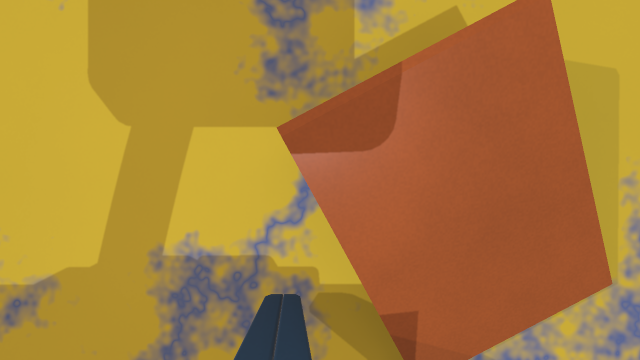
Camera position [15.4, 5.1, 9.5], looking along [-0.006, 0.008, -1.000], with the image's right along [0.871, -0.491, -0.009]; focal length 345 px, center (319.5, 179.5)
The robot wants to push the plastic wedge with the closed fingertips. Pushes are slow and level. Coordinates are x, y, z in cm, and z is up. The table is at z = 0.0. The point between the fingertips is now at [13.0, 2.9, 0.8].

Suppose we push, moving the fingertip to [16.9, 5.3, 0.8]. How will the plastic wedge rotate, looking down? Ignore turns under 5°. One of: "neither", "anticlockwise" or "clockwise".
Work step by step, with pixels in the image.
The push goes from [283, 301] to [369, 143].
In the image, it goes mostly up.
The center of mass is at [441, 179].
The push's line passes left of the center of mass.
Pushing up, left of the center of mass, turns it clockwise.
Answer: clockwise

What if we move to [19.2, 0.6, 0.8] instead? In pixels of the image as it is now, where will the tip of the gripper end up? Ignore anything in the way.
[545, 262]
